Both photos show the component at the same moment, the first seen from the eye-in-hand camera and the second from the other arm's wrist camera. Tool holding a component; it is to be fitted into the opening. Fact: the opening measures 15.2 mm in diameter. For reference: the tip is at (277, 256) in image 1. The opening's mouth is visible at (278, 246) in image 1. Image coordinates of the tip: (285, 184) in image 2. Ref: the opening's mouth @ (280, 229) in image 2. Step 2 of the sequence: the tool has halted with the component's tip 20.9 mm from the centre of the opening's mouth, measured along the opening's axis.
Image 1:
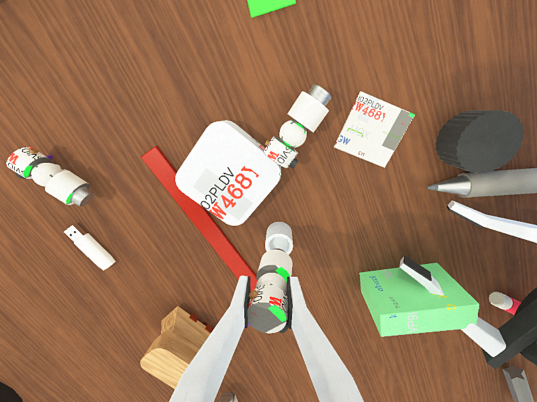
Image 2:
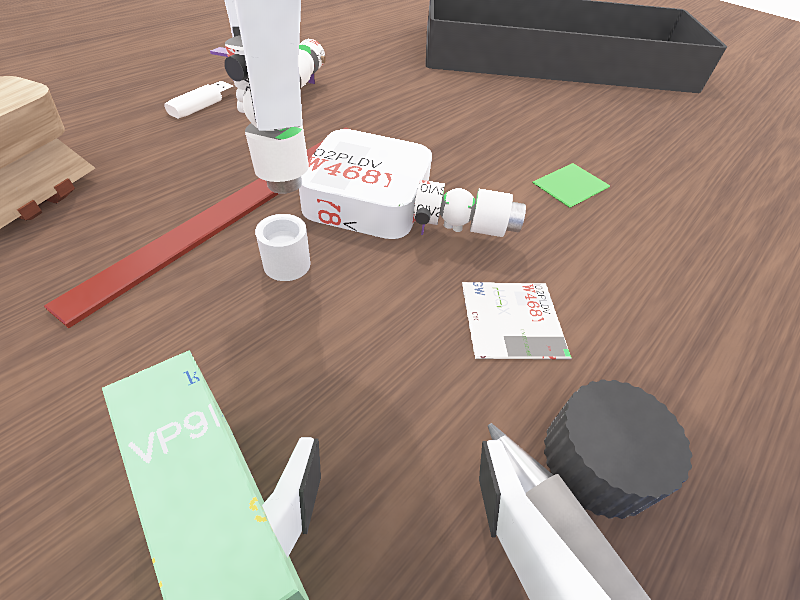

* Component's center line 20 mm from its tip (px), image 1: (274, 276)
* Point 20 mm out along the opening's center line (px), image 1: (278, 261)
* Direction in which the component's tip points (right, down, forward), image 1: [0.15, -0.37, 0.92]
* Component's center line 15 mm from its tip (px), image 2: (278, 148)
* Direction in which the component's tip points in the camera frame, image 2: [-0.01, 0.71, 0.70]
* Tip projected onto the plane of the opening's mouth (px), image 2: (291, 226)
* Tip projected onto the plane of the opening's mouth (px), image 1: (278, 240)

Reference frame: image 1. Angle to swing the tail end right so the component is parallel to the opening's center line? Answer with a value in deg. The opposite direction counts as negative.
+5.5

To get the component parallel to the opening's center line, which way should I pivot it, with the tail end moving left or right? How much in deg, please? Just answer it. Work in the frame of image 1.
Right, 5.5°

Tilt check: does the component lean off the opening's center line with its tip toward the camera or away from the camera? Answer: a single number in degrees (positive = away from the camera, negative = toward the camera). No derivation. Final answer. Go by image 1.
-1.3

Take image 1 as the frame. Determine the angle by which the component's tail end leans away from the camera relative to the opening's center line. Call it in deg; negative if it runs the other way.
+1.3

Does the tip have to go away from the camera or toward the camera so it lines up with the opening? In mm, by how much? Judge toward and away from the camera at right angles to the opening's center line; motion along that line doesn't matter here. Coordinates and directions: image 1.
Away, 5 mm

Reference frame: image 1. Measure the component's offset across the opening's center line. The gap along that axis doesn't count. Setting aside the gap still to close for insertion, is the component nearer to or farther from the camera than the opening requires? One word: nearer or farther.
nearer

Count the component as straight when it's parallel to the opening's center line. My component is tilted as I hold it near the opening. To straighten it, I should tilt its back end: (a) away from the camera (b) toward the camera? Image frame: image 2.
b

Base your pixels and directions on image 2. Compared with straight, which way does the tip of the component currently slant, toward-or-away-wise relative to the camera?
Toward the camera
